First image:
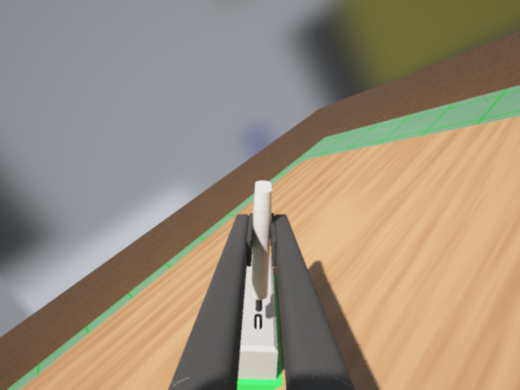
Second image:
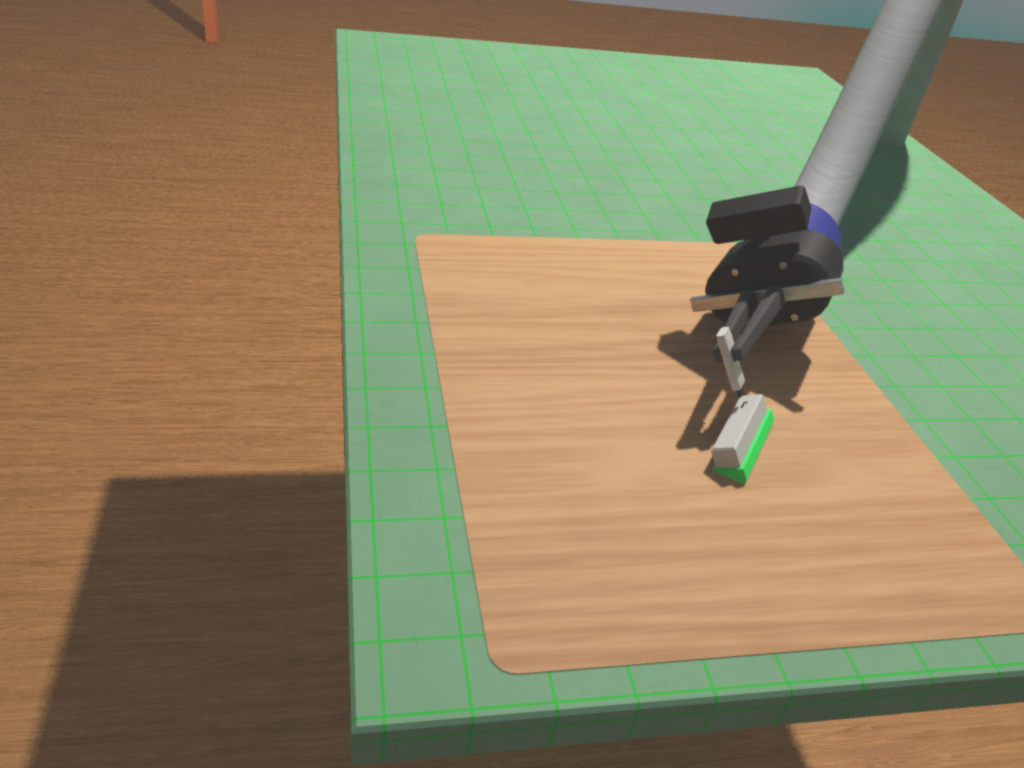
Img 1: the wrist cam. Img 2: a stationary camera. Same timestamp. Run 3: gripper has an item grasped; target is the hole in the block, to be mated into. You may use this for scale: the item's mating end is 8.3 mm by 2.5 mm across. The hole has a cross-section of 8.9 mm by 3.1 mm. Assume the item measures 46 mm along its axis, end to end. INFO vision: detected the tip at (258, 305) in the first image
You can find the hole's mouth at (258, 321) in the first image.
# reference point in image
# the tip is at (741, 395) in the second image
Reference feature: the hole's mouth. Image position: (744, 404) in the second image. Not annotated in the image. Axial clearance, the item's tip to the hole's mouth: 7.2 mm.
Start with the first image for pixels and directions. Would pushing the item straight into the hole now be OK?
Yes. It's lined up and straight, so push it straight in.
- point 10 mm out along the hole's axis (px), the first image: (259, 298)
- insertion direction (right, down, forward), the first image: [-0.03, 0.95, 0.32]
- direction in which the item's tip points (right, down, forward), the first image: [-0.03, 0.95, 0.32]
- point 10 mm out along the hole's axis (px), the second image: (740, 391)
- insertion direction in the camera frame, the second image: [0.35, 0.87, 0.35]
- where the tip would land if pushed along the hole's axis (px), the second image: (744, 404)
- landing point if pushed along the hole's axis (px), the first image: (258, 321)
